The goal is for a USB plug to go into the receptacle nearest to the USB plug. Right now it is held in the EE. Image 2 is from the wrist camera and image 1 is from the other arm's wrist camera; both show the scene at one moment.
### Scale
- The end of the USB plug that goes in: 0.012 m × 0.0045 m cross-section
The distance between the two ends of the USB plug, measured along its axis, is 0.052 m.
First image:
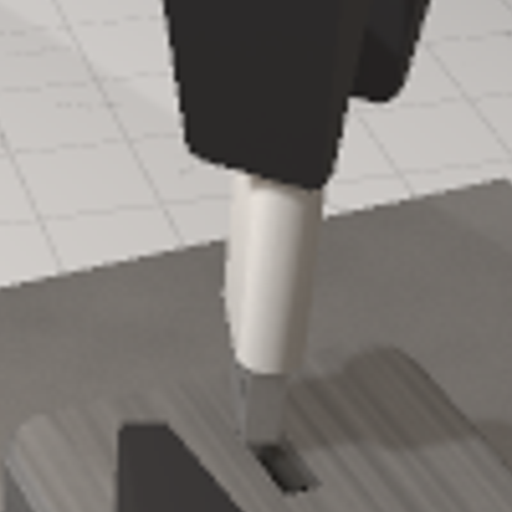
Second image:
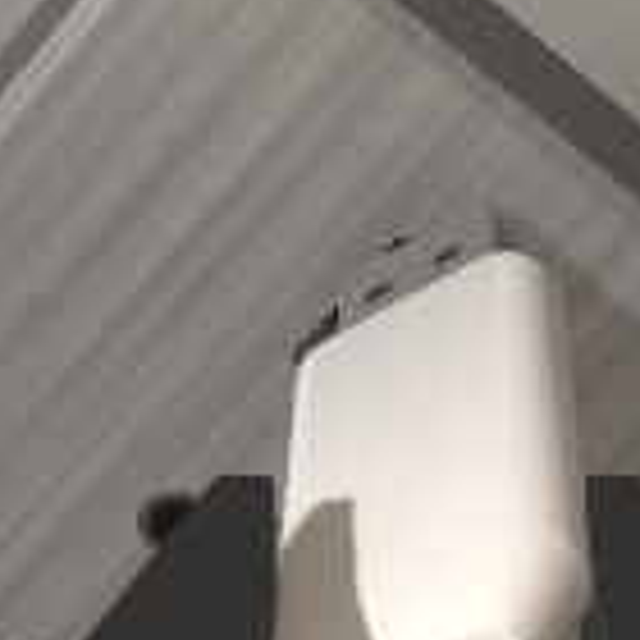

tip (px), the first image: (254, 411)
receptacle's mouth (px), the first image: (278, 458)
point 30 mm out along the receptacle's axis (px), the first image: (304, 239)
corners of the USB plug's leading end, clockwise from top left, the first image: (228, 380), (266, 380), (280, 444), (241, 444)
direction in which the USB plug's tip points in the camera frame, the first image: [0.01, 0.76, 0.65]
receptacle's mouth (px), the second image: (370, 317)
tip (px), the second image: (430, 263)
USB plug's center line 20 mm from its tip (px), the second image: (430, 401)
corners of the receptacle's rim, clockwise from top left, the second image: (400, 234), (454, 276), (340, 397), (287, 357)
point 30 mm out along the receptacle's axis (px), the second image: (360, 539)
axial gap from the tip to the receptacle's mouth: 2 mm
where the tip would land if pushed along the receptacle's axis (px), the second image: (430, 251)
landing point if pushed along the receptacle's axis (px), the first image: (252, 424)
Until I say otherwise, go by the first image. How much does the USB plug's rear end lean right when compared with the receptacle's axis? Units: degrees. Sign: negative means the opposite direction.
0
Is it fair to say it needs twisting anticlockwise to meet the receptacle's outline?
Yes
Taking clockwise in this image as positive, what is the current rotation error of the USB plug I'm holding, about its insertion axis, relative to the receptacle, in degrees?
+19°
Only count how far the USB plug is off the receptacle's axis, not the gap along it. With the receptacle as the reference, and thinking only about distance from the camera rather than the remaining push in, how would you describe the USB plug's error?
Further from the camera than the target
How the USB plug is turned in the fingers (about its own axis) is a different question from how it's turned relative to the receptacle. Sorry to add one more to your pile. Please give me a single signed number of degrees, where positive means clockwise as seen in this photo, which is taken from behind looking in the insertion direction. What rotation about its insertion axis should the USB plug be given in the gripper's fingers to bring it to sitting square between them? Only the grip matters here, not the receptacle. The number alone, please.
31
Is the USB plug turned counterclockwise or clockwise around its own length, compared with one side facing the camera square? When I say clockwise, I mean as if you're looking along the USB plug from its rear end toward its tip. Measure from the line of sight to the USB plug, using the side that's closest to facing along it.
counterclockwise
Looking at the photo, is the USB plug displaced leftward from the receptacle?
Yes
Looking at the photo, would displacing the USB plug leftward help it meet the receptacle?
No
